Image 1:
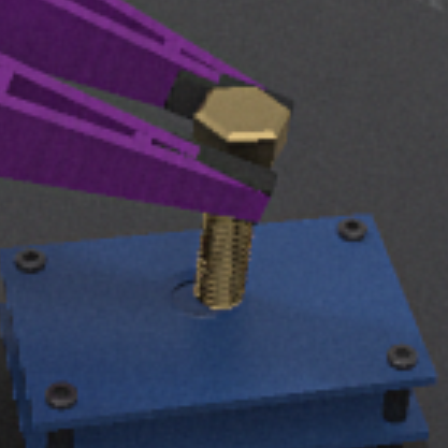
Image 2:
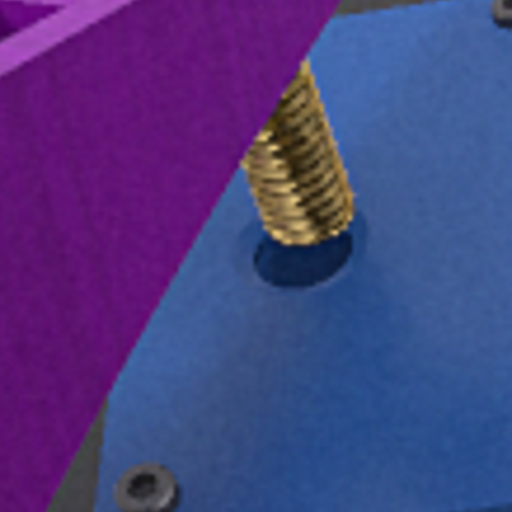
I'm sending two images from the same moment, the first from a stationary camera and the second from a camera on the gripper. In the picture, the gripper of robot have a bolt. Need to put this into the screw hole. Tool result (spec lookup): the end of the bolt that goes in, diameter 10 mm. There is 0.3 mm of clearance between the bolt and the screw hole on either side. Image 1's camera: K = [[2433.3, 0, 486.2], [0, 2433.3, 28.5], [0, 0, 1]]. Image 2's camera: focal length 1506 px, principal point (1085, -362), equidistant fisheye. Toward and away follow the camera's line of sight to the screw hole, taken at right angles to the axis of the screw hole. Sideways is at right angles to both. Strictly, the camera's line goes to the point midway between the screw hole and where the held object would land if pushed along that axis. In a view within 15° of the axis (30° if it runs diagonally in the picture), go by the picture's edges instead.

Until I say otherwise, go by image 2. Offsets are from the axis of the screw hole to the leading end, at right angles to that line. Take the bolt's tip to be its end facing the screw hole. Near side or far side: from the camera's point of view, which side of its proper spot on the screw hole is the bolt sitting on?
Far side

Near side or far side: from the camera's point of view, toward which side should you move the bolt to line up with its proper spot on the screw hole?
Near side

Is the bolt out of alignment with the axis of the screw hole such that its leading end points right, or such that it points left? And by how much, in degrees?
1° left
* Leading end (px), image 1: (218, 294)
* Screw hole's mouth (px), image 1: (199, 293)
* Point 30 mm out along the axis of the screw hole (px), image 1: (208, 170)
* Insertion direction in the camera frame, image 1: [-0.12, 0.82, 0.56]
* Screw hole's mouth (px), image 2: (300, 244)
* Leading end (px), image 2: (311, 216)
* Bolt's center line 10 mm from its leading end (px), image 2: (283, 139)
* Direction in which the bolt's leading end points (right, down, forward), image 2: [0.01, 0.94, 0.34]
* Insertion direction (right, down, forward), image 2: [0.01, 0.92, 0.38]
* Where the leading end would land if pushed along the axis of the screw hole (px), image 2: (312, 219)
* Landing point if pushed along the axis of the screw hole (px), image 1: (218, 295)
